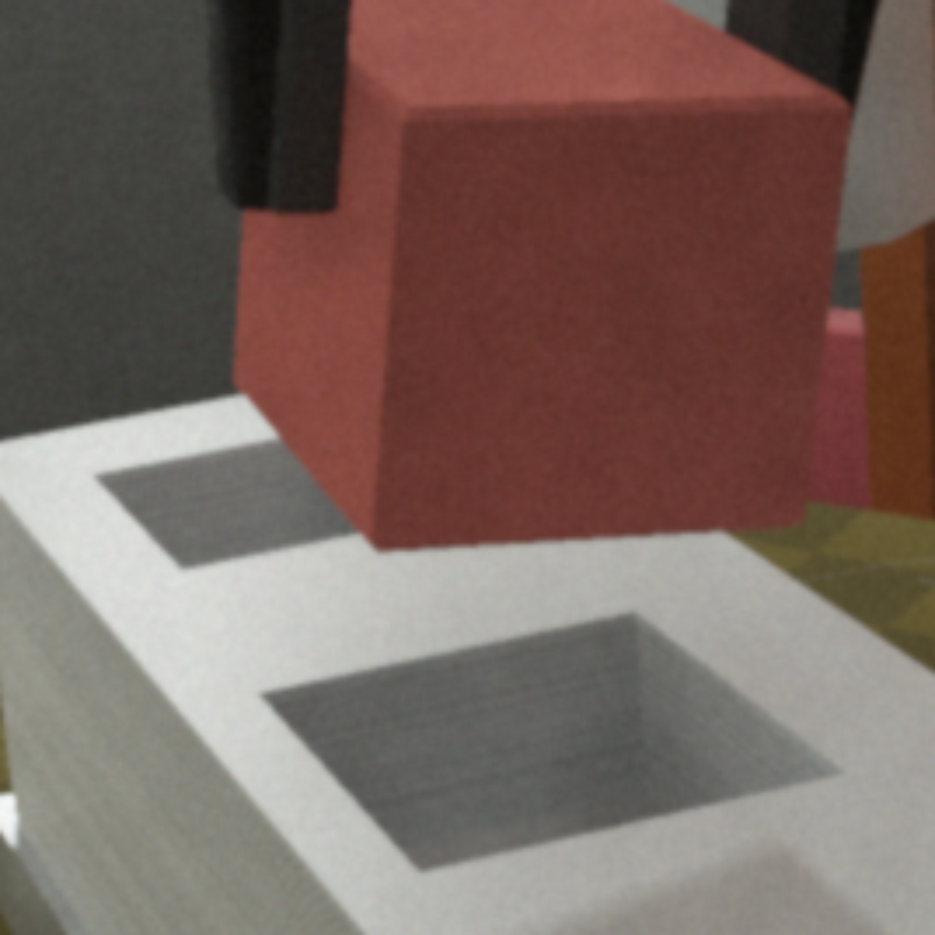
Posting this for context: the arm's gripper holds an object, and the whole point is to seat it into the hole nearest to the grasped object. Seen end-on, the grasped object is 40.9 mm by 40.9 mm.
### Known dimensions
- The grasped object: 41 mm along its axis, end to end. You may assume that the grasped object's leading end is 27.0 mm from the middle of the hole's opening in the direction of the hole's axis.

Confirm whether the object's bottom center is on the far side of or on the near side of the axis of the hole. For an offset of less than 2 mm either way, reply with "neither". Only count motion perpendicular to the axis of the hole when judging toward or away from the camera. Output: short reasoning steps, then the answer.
Bottom at (503, 458), hole at (536, 731)
Gap along the axis ≈ 27.0 mm
Pushed straight in, it lands at (522, 719)
Its miss has a component of 12.2 px to the far side
Scale that way ≈ 4.56 px/mm
Offset = 12.2 / 4.56 = 2.7 mm
=> far side

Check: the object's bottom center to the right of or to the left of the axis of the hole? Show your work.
Bottom at (503, 458), hole at (536, 731)
Gap along the axis ≈ 27.0 mm
Pushed straight in, it lands at (522, 719)
Its miss has a component of 13.3 px left
Scale that way ≈ 10.54 px/mm
Offset = 13.3 / 10.54 = 1.3 mm
=> left

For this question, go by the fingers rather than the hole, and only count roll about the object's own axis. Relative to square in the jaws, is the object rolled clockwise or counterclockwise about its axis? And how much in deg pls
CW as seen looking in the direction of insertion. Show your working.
Across its bottom, its midline runs from (307, 468) to (693, 447)
Square in the fingers, that would run from (307, 468) to (693, 447)
So it's rolled about 0°
=> 0°

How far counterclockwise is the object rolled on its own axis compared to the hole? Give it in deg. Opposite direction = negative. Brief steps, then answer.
Across its bottom, its midline runs from (307, 468) to (693, 447)
Matched to the hole, that would run from (310, 472) to (689, 444)
So it's rolled about 3° clockwise
=> -3

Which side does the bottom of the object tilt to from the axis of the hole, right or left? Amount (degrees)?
left, 8°

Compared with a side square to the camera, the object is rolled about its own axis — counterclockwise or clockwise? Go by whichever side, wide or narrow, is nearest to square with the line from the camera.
counterclockwise
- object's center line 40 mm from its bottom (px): (538, 49)
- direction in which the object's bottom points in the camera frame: [-0.03, 0.96, 0.28]
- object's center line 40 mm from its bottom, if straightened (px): (473, 48)
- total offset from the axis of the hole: 3.0 mm
